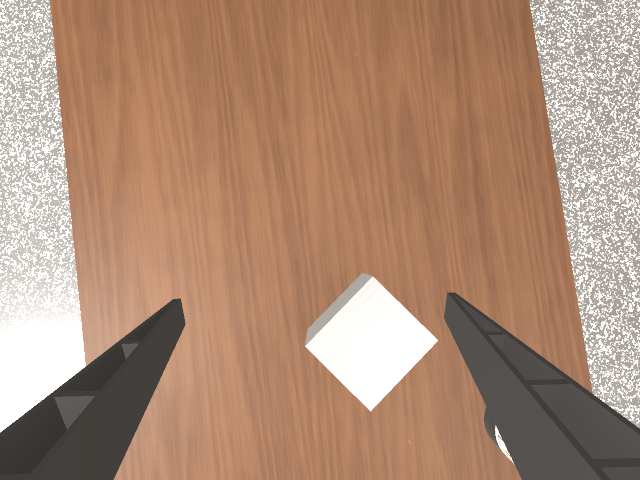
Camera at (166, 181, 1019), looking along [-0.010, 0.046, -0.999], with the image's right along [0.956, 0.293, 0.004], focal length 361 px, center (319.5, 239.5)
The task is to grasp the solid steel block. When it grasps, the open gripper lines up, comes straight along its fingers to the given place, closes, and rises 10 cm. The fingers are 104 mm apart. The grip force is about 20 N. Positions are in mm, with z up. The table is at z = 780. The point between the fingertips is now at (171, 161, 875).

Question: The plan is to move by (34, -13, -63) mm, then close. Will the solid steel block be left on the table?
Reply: No.

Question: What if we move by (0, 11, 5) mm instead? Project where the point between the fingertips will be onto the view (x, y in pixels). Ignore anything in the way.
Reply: (323, 282)

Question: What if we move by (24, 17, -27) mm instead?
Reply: (373, 281)

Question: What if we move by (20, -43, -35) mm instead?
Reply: (329, 394)

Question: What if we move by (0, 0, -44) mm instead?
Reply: (315, 296)

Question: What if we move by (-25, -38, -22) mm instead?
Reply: (237, 366)

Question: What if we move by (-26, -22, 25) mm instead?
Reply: (216, 361)

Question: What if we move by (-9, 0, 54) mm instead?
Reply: (278, 328)

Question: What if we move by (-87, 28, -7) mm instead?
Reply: (138, 181)
